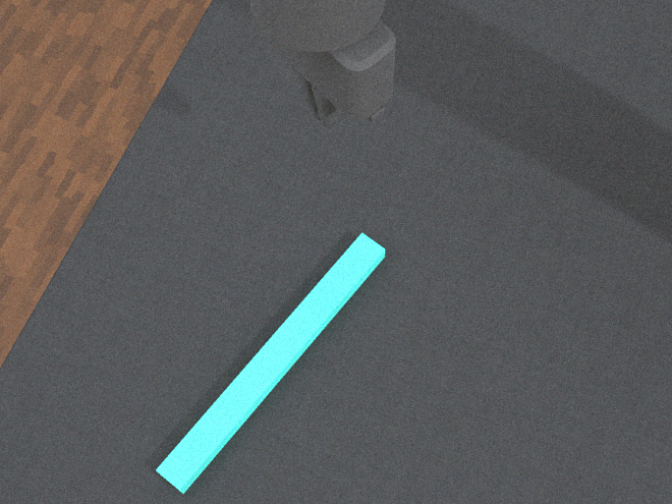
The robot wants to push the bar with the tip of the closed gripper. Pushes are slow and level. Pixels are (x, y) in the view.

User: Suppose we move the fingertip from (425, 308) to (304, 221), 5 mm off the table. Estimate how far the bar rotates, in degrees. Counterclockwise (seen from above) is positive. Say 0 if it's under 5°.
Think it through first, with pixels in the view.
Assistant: In the view, it goes mostly left.
The center of mass is at (276, 357).
The push's line passes above the center of mass.
Pushing left, above the center of mass, turns it counterclockwise.
Answer: 28
